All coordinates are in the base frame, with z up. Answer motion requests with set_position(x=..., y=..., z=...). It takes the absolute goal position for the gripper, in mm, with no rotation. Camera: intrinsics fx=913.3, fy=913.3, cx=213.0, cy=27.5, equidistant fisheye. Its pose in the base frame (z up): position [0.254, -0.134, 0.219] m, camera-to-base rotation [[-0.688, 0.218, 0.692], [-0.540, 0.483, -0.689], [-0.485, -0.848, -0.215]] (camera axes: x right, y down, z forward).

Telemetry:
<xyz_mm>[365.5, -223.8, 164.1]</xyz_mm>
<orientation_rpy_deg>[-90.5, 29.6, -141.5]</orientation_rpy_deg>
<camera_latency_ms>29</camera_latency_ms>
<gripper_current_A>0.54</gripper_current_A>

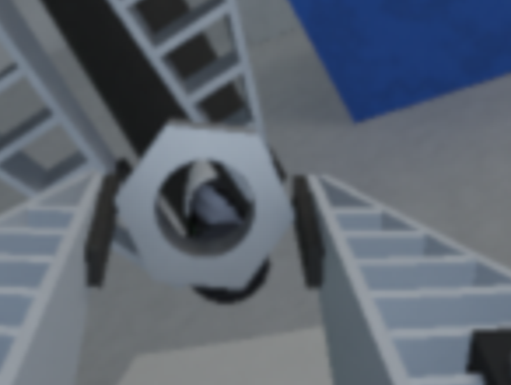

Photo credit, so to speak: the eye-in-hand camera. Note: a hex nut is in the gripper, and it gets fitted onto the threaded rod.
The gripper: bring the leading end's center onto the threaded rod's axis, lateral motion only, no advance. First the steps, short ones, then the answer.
Now at [365.5, -223.8, 164.1]
Move by [0.0, 4.2, -12.4]
x: 365.5 + 0.0 = 365.5
y: -223.8 + 4.2 = -219.6
z: 164.1 - 12.4 = 151.7
So: set_position(x=365.5, y=-219.6, z=151.7)
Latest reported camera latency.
29 ms
